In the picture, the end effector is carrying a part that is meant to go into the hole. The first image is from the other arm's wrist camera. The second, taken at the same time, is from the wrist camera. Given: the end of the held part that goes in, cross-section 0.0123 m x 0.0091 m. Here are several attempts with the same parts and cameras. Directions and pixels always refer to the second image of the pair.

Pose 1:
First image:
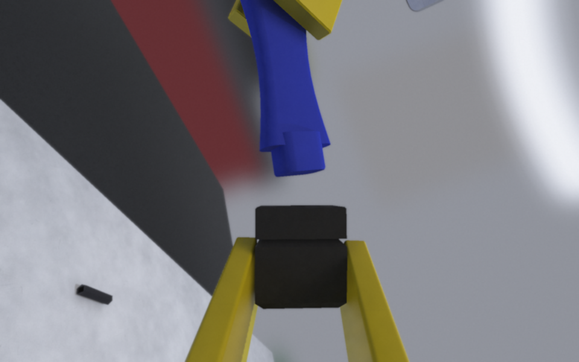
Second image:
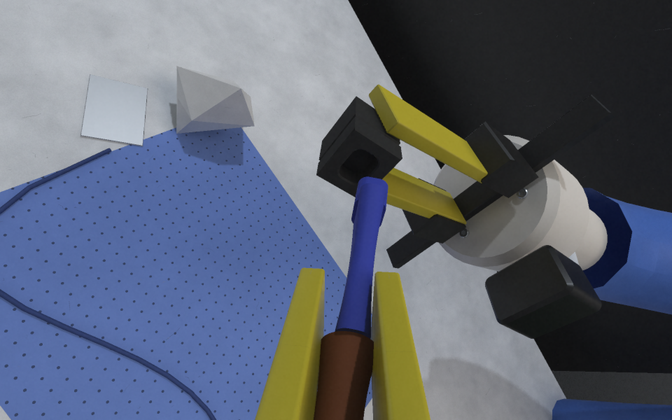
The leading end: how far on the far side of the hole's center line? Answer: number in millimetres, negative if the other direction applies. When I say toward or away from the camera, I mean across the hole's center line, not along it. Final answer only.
+3

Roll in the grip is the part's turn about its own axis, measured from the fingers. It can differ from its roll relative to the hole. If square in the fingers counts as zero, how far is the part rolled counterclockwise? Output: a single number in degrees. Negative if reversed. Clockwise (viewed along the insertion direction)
-6

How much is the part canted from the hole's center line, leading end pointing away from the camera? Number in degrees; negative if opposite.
-5
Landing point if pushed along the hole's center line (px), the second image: (371, 175)

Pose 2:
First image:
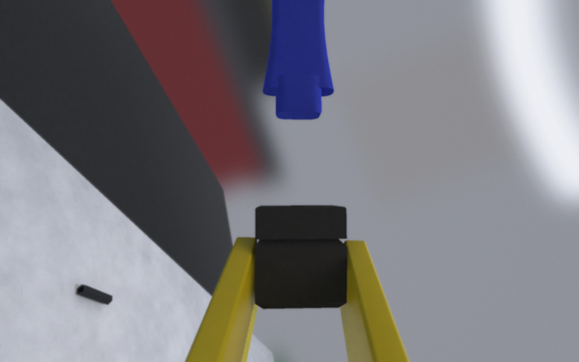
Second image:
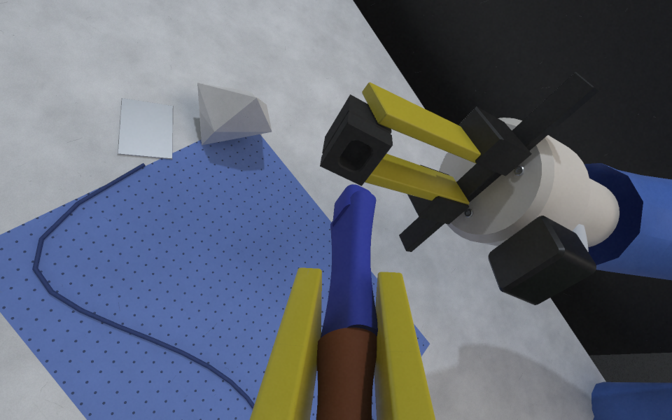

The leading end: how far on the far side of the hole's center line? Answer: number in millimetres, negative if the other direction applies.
0

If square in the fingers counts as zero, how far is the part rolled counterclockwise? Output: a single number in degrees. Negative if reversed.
-28

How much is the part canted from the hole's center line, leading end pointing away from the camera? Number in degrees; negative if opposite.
0
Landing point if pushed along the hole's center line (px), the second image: (355, 156)

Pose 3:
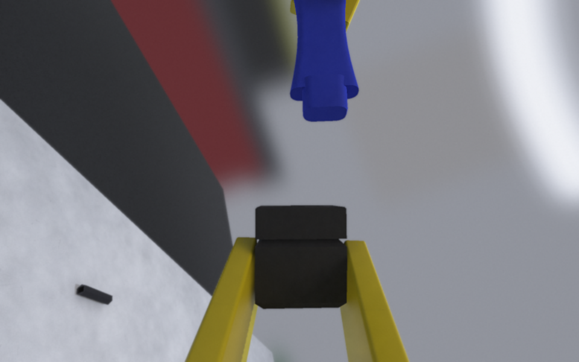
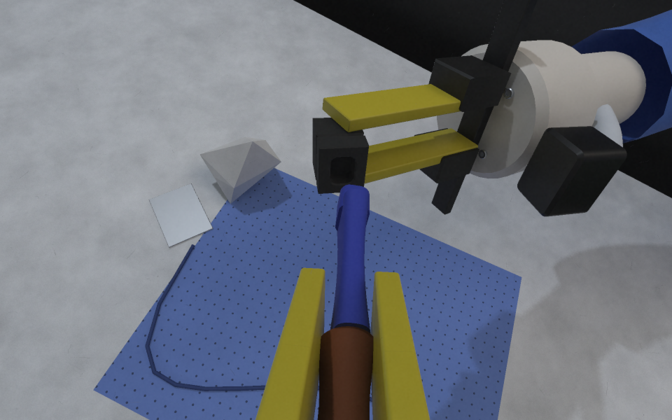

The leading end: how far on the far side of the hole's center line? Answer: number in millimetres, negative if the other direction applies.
-8

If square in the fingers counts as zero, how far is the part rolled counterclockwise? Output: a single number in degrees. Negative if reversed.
-8

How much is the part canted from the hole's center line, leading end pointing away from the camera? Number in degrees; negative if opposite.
+4
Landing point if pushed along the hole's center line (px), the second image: (340, 155)
